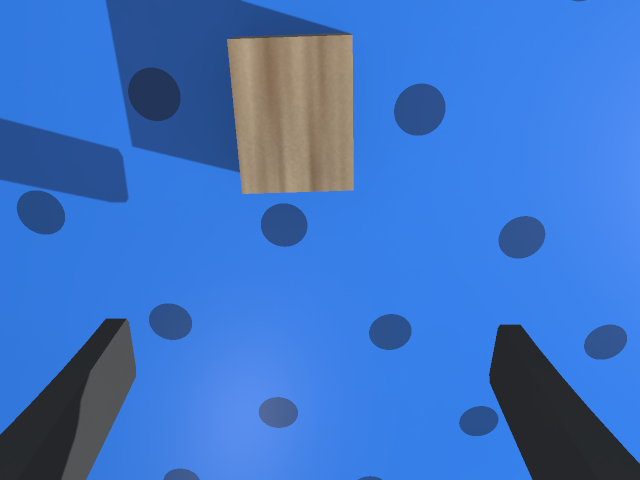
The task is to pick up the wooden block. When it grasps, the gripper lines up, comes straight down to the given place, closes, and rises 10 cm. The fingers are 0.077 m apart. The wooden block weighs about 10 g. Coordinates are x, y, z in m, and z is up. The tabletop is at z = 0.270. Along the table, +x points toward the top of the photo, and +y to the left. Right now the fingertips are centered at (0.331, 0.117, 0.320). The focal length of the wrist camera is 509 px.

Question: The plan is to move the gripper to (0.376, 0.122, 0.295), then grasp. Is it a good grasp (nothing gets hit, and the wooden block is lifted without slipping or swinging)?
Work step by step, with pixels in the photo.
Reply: Open fingertips: (114, 109) and (460, 116)
Their height above the table: 0.025 m
Way in: clear.
Between the pads: nothing. They close 0.008 m short of it.
Answer: No

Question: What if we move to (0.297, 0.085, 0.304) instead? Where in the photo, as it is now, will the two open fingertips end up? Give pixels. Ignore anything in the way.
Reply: (290, 416) and (575, 420)

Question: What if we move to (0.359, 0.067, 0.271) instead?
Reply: (353, 158) and (628, 163)

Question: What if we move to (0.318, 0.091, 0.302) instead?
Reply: (262, 346) and (563, 350)

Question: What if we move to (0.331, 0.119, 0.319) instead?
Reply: (121, 344) and (481, 350)

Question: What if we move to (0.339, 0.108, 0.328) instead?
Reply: (159, 337) and (559, 343)

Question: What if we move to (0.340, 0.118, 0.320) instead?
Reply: (121, 309) and (494, 315)
